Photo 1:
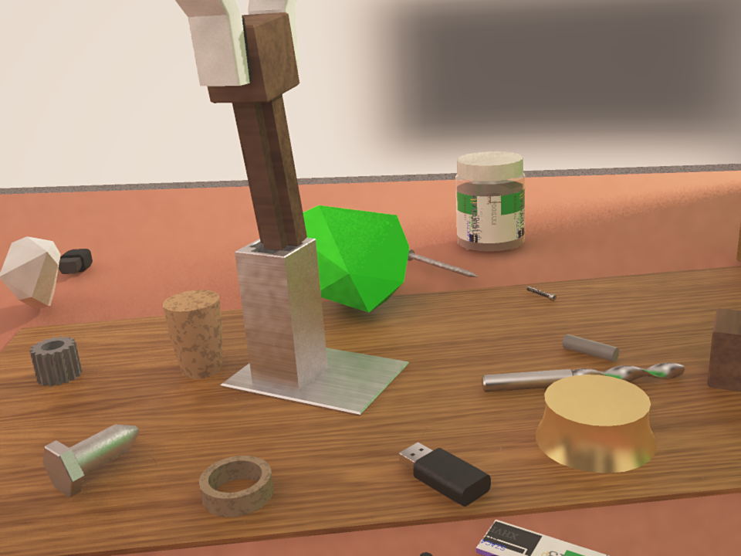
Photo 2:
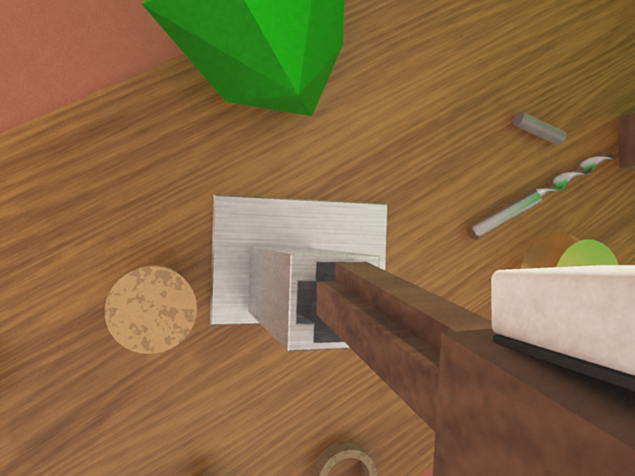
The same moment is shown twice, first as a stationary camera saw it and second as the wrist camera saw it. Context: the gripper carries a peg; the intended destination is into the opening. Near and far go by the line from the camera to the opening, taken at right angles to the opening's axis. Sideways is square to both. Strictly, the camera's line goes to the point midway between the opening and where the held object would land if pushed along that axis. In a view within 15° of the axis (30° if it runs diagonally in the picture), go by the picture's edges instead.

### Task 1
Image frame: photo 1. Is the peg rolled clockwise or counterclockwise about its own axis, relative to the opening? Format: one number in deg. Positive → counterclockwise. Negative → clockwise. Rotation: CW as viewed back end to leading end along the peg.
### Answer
3
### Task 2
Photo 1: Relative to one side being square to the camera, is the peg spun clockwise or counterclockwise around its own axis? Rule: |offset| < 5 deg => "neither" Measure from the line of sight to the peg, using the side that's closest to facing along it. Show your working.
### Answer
Across its leading end, its midline runs from x=267, y=240 to x=301, y=242
Square to the camera, that would run from x=265, y=245 to x=303, y=238
So it's rolled about 34° clockwise
So: clockwise
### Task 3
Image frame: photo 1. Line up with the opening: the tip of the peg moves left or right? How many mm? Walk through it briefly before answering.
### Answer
Leading end at x=284, y=241, opening at x=275, y=244
Gap along the axis ≈ 1.5 mm
Pushed straight in, it lands at x=284, y=244
Its miss has a component of 8.9 px right
Scale that way ≈ 1.94 px/mm
Offset = 8.9 / 1.94 = 4.6 mm
So: left, 4.6 mm
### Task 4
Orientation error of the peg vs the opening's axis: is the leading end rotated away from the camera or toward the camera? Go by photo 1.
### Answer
away
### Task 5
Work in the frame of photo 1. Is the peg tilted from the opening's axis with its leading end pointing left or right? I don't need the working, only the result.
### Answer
right
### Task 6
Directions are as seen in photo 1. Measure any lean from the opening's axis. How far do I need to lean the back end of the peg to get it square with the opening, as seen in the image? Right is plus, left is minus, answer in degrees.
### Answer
4°
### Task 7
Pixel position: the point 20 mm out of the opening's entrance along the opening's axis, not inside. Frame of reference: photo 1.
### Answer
x=271, y=207
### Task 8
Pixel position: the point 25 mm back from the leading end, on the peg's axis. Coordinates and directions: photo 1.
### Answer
x=275, y=196
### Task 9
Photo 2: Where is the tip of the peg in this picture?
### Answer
x=348, y=295
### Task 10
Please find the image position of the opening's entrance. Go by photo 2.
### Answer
x=335, y=302
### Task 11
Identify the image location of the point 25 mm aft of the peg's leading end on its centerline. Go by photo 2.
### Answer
x=382, y=319
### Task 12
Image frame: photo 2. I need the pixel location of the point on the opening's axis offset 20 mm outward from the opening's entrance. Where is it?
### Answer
x=359, y=312
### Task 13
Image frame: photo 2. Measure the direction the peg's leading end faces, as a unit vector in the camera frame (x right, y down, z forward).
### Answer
[-0.29, -0.14, 0.95]
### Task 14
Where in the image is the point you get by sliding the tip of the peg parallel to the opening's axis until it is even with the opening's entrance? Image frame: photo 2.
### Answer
x=347, y=294
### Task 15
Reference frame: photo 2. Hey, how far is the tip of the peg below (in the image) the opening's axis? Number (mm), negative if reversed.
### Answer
-3.5
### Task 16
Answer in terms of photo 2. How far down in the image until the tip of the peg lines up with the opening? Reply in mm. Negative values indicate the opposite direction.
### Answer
3.5
